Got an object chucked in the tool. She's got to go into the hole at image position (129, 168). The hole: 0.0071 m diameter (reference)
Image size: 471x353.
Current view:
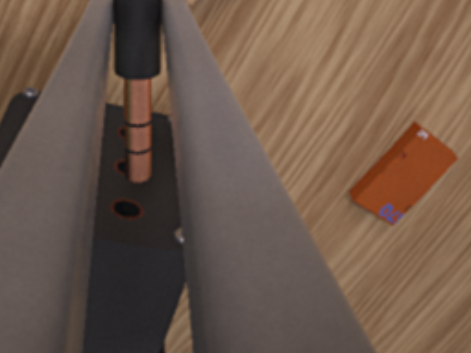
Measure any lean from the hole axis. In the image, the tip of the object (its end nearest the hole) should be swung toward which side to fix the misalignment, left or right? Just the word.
left

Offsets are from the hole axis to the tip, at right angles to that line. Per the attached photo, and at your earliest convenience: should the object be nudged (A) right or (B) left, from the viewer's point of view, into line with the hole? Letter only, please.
B

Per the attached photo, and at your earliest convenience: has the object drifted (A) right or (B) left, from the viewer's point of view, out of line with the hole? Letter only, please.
A

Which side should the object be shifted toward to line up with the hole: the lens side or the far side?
the far side
